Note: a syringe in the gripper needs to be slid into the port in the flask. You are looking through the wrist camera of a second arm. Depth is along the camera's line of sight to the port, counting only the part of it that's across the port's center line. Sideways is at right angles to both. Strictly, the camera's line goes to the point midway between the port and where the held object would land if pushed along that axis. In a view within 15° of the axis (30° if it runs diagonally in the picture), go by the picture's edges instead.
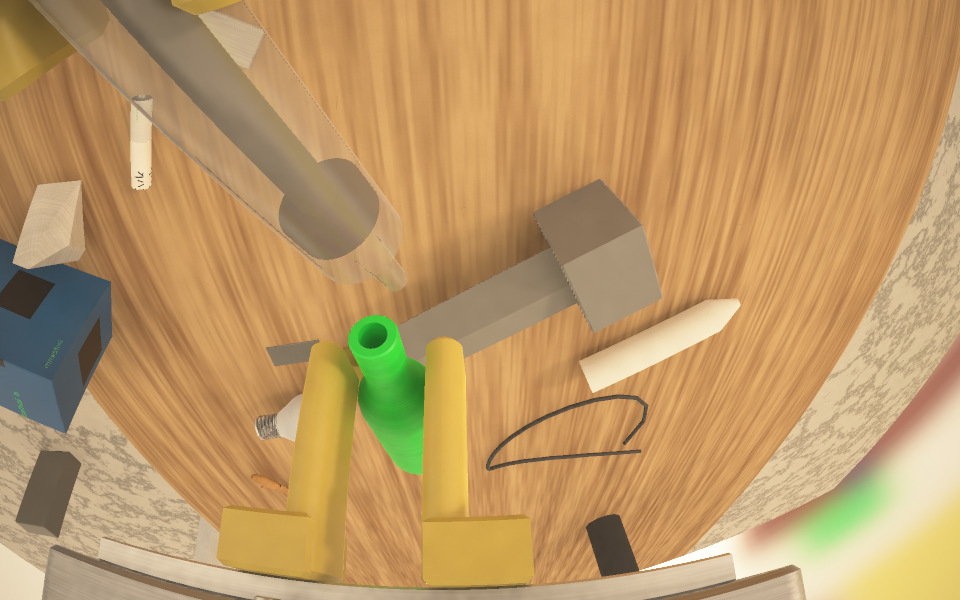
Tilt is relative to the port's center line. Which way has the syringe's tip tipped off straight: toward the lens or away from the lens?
Away from the lens, by 8°.
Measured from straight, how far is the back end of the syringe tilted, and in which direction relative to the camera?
8°, toward the camera
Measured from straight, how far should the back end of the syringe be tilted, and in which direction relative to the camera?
8°, away from the camera
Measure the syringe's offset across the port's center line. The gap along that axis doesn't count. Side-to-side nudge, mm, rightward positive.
-7.9 mm
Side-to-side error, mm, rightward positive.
7.9 mm
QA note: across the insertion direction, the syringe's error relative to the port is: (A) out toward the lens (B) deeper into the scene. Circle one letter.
B
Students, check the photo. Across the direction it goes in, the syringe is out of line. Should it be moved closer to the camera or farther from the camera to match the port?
Closer
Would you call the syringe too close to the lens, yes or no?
No
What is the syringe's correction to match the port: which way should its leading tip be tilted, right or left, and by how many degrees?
Left, 17 degrees
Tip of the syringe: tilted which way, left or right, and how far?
17° to the right
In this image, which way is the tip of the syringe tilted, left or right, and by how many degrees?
Right, 17 degrees
